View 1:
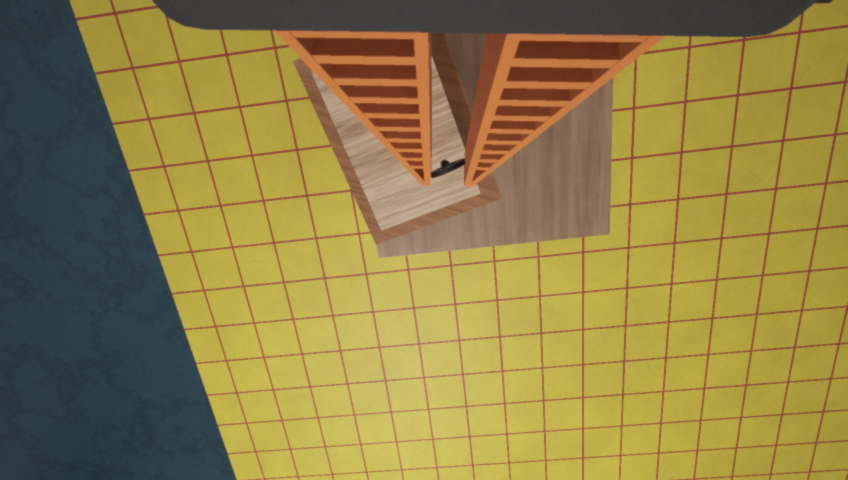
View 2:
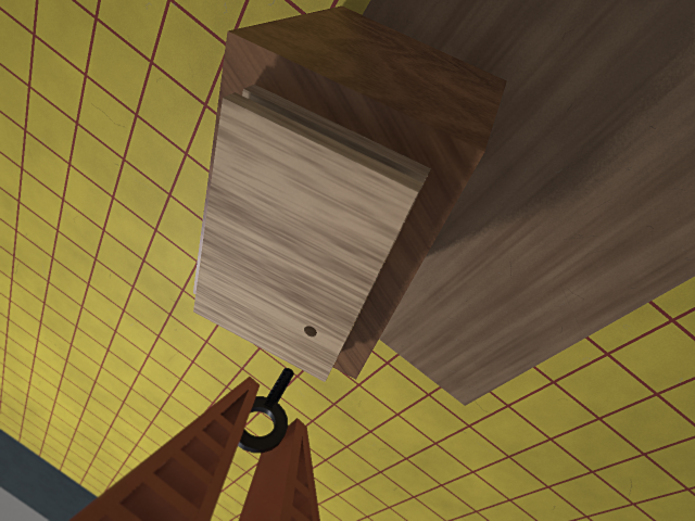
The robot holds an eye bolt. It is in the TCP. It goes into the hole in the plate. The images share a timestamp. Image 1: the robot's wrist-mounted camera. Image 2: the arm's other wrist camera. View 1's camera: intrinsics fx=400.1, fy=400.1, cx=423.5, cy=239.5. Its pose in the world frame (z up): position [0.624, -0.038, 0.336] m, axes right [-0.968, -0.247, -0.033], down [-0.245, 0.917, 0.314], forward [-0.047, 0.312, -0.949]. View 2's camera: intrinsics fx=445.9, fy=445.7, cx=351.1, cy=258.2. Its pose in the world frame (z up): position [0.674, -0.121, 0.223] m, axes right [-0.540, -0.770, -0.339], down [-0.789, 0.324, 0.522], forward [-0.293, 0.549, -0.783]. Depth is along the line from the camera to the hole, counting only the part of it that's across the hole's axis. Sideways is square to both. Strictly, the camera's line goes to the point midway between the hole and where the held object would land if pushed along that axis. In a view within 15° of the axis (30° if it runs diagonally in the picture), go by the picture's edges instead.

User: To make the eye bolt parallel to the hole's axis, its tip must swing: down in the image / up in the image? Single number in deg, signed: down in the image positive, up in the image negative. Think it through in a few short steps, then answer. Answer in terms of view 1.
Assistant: Tip at [446, 164]
20 mm back along its center line: [447, 168]
If it were straight, that would be at [447, 170]
The difference has a component of 2.6 px up in the image
At about 2.23 px/mm, that's 2.6 / 2.23 = 1.2 mm
Its back end leans asin(1.2 / 20) = 3° that way, so its tip points down in the image
Answer: -3
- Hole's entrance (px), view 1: [444, 163]
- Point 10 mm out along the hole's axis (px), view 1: [445, 166]
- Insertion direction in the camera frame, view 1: [0.03, -0.31, 0.95]
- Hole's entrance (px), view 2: [310, 331]
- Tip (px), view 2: [288, 371]
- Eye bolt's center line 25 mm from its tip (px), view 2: [252, 433]
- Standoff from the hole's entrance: 21.5 mm
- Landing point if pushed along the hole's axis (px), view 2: [315, 329]
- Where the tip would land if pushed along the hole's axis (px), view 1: [445, 159]
